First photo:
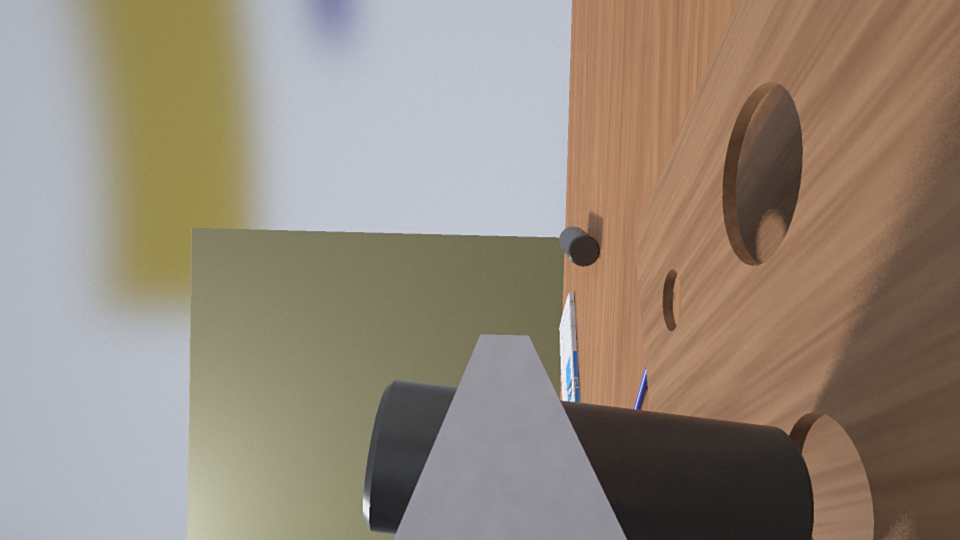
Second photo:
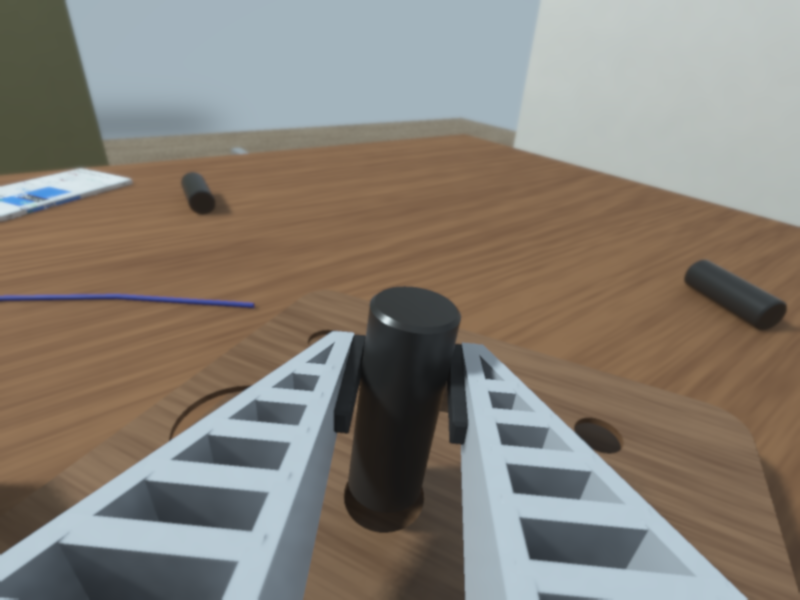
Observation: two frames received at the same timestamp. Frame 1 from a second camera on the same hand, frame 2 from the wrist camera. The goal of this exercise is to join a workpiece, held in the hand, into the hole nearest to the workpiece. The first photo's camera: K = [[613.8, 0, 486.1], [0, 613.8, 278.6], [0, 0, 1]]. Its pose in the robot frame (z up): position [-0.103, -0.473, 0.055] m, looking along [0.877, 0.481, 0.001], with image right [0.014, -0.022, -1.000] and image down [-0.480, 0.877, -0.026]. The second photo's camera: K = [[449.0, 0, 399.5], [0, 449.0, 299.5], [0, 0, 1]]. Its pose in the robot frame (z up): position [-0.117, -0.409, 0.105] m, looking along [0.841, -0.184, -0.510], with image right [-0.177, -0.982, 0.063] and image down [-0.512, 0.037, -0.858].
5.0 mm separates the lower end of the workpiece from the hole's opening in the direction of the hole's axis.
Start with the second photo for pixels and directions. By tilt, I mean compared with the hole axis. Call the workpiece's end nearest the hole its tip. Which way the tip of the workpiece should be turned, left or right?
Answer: It should be turned to the right.
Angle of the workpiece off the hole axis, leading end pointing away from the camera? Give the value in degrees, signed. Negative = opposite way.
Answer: -4
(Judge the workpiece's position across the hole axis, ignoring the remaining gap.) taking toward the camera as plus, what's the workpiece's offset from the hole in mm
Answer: +0.8 mm
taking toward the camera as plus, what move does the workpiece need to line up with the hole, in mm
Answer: -0.8 mm
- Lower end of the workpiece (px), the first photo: [778, 501]
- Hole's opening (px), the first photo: [822, 495]
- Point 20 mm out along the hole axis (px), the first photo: [635, 490]
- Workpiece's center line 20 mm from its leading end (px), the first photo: [591, 478]
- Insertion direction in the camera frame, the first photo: [1.00, 0.03, 0.00]
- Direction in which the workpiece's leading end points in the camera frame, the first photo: [0.99, 0.12, 0.00]
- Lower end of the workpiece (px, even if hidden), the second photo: [384, 482]
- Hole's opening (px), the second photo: [384, 494]
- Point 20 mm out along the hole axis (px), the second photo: [388, 429]
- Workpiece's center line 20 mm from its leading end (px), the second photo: [397, 409]
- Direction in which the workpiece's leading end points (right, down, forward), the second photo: [-0.14, 0.88, 0.45]
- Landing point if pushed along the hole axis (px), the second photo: [383, 497]
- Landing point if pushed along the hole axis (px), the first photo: [825, 503]
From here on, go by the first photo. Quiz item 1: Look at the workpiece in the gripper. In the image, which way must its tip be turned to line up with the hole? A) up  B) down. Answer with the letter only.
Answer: A
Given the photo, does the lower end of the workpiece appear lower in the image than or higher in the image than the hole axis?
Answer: Lower
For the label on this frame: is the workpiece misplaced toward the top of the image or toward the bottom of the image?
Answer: Bottom
